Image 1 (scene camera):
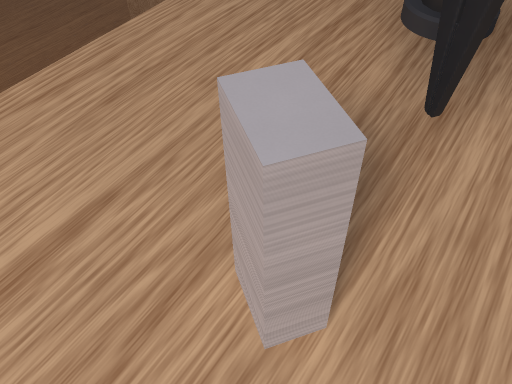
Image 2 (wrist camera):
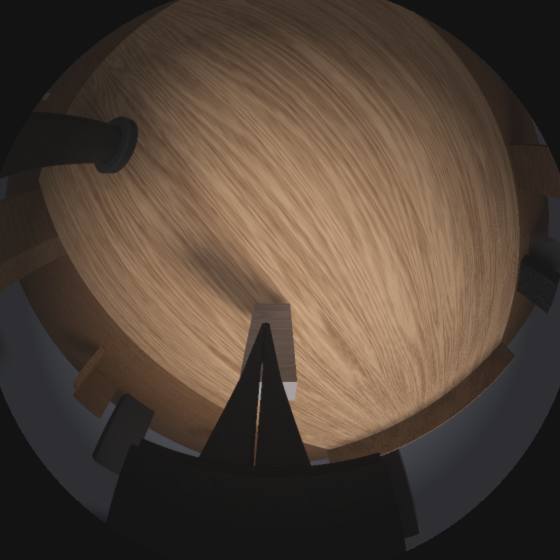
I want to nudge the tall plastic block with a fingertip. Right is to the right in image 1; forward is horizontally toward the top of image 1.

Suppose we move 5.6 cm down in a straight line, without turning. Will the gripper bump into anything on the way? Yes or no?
No
